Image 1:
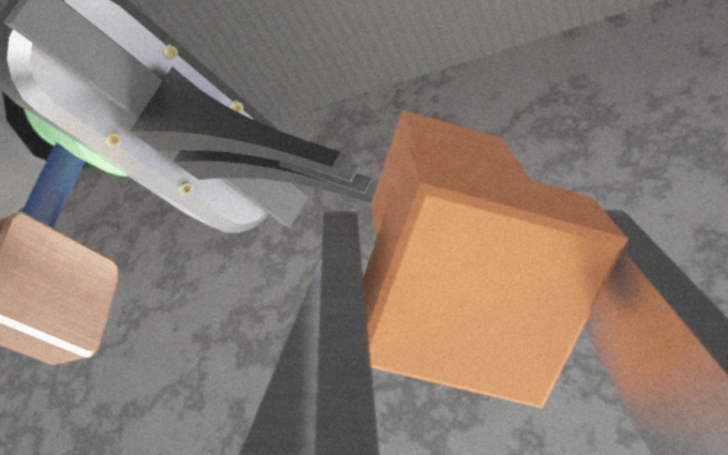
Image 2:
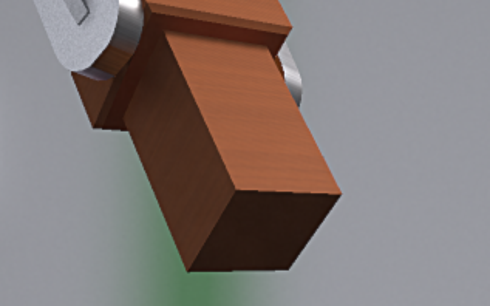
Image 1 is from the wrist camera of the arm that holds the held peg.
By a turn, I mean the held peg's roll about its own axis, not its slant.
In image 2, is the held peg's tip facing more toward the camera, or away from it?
Toward
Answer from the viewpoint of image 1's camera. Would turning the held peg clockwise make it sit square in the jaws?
No
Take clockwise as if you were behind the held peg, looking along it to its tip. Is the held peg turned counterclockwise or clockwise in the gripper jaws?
Clockwise
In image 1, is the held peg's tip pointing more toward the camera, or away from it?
Away
